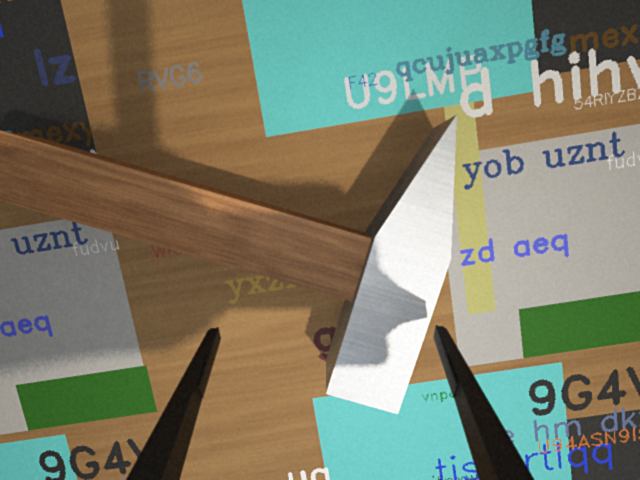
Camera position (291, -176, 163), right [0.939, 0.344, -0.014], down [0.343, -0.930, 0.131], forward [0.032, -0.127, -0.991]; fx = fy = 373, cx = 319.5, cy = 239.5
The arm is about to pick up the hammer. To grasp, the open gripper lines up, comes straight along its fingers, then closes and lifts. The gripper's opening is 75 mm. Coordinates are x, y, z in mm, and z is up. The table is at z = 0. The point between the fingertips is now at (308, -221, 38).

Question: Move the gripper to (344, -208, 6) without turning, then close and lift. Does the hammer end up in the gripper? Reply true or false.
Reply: true

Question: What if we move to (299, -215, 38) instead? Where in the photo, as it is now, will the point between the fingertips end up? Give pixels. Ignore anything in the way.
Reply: (309, 306)

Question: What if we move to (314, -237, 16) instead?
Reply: (327, 351)
